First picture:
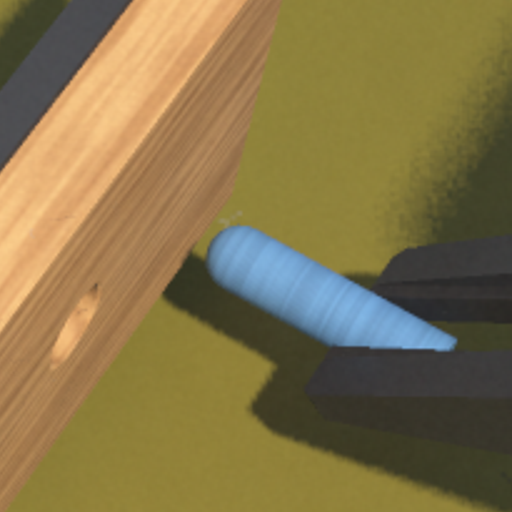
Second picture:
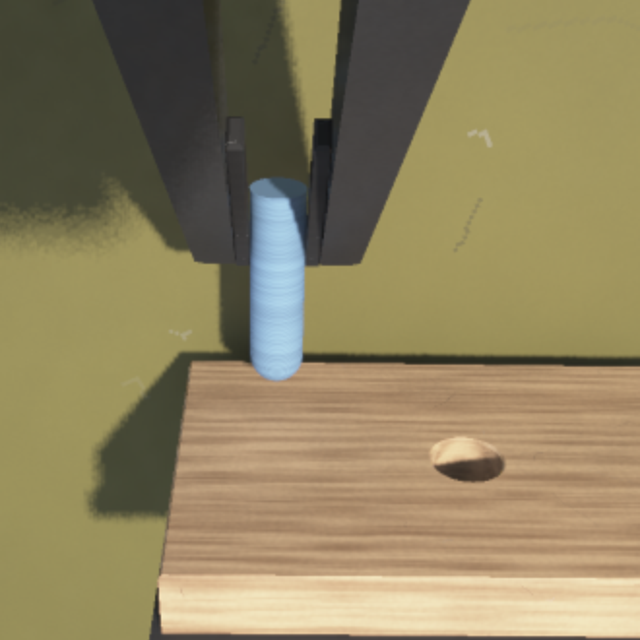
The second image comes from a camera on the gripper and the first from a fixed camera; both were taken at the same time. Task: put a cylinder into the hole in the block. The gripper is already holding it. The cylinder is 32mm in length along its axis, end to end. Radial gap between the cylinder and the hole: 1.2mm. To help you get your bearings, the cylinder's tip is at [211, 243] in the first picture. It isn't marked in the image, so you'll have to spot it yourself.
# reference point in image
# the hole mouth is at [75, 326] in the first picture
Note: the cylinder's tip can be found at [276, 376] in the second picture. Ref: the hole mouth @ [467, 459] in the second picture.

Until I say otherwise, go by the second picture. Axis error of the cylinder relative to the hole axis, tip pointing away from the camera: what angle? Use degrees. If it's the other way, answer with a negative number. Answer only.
0

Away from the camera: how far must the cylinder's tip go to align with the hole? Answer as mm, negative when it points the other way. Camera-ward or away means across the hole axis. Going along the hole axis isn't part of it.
-14

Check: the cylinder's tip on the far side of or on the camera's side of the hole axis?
far side

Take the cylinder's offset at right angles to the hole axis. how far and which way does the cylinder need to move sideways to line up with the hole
31 mm right

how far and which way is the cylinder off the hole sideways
31 mm left

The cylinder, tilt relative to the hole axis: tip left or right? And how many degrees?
0°
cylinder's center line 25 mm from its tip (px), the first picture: [386, 340]
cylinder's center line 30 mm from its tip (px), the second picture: [278, 202]
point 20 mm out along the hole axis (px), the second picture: [483, 344]
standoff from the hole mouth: 4 mm
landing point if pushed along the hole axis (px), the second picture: [276, 395]
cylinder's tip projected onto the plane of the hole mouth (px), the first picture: [185, 229]

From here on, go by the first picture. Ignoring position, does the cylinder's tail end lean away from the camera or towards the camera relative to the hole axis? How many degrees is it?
0°
